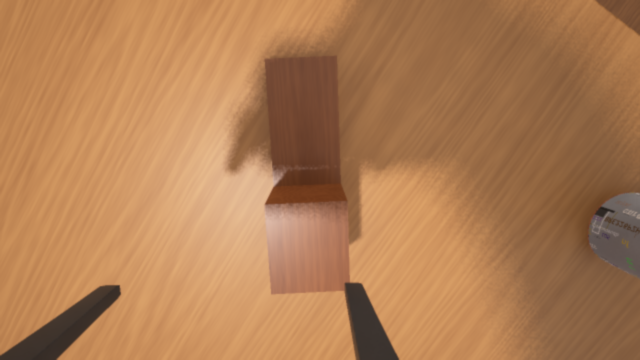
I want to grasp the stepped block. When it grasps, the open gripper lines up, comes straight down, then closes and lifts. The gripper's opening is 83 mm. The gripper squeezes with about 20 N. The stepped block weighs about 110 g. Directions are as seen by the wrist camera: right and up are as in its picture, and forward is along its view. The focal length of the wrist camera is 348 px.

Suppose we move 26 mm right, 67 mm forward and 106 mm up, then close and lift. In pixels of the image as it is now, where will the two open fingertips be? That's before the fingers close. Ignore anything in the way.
(234, 64) and (381, 64)

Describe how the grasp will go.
The fingers miss it, and close on air.
